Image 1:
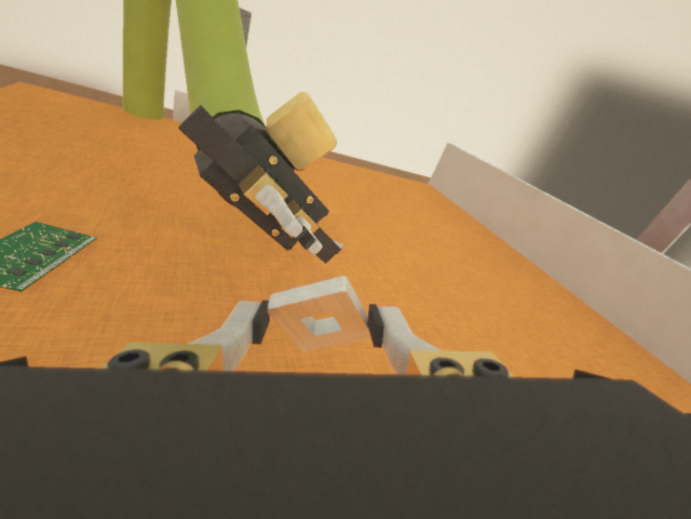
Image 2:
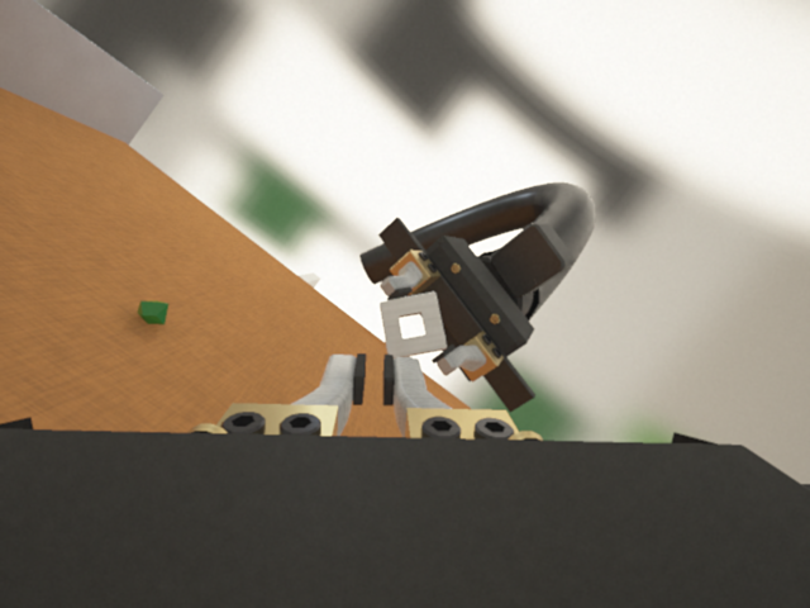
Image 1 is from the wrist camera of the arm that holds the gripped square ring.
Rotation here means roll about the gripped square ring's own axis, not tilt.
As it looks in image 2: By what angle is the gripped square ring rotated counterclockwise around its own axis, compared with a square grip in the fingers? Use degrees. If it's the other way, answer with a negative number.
-25
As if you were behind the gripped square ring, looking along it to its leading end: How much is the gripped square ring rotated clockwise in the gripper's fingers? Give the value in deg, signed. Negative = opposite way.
-25
